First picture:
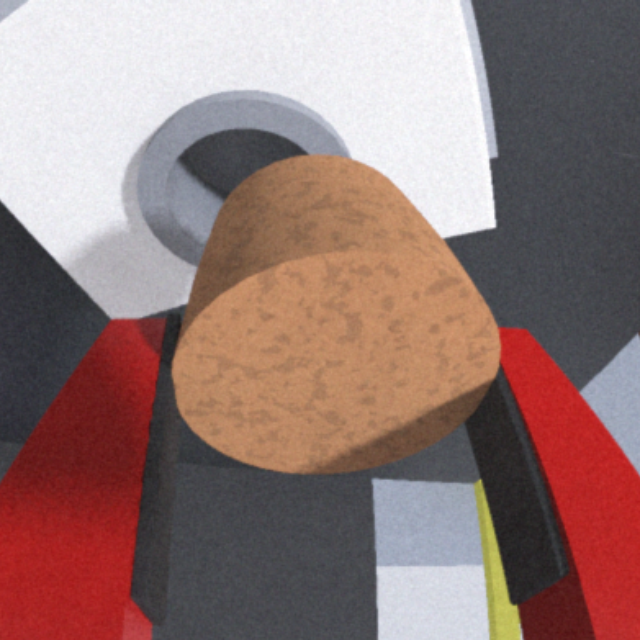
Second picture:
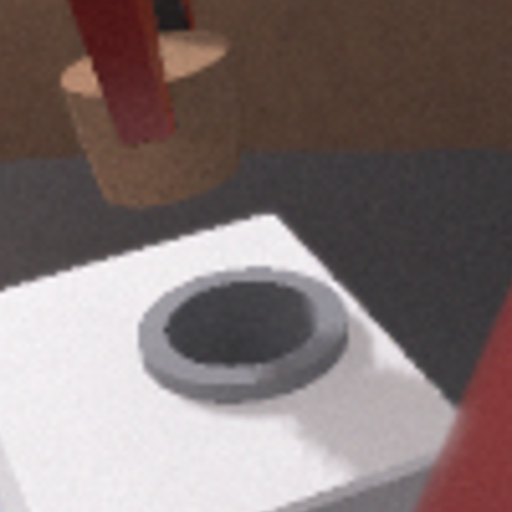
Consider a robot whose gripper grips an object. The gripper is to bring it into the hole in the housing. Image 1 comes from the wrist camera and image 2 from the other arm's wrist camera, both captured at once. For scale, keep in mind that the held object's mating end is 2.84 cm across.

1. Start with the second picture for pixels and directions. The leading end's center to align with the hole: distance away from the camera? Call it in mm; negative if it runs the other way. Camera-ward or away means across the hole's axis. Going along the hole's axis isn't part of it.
-11.3
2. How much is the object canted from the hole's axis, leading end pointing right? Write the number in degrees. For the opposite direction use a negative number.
6
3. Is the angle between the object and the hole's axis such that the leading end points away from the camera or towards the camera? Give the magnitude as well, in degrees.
towards, 4°
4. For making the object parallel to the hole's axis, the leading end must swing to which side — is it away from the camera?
yes
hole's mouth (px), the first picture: (246,199)
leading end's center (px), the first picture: (315,250)
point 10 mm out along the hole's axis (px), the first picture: (242,234)
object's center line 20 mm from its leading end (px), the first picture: (337,373)
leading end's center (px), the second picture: (171,174)
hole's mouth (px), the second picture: (241,322)
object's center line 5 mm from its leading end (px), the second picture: (165,149)
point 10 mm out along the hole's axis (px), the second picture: (236,275)
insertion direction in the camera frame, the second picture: [-0.02, 0.79, 0.61]
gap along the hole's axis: 26.2 mm
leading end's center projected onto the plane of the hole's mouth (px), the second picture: (187,296)
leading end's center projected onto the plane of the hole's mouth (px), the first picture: (307,148)
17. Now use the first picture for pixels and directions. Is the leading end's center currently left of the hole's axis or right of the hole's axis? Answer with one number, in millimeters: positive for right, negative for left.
10.2
